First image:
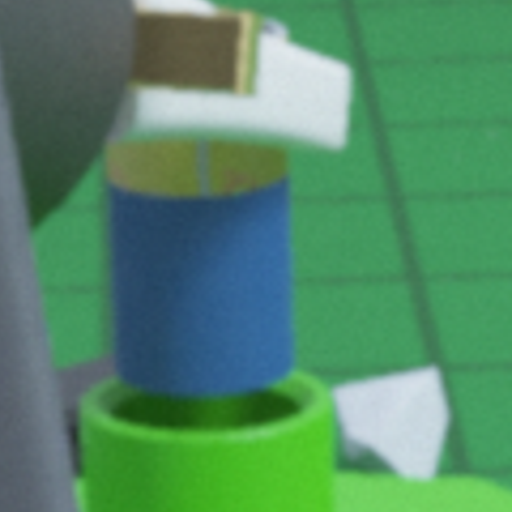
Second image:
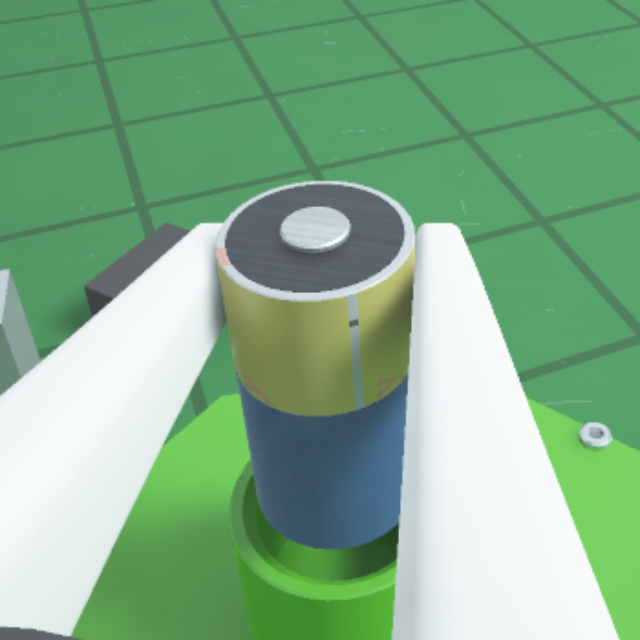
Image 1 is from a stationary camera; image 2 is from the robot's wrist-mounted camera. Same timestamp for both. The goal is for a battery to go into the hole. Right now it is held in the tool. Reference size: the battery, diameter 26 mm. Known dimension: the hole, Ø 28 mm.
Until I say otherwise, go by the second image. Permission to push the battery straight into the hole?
Yes. It's lined up and straight, so slide it straight in.
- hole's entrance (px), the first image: (206, 398)
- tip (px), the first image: (204, 370)
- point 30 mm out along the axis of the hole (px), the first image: (199, 198)
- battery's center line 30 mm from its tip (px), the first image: (197, 169)
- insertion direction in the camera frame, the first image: [0.04, 0.97, 0.24]
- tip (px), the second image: (338, 480)
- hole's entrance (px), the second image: (340, 497)
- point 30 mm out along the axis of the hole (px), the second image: (328, 366)
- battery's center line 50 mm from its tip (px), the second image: (315, 233)
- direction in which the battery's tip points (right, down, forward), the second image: [0.00, 0.82, 0.58]
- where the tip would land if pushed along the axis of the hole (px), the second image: (339, 497)
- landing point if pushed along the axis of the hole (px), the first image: (205, 398)

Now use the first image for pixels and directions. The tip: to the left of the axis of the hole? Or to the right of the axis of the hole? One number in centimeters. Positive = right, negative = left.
-0.01
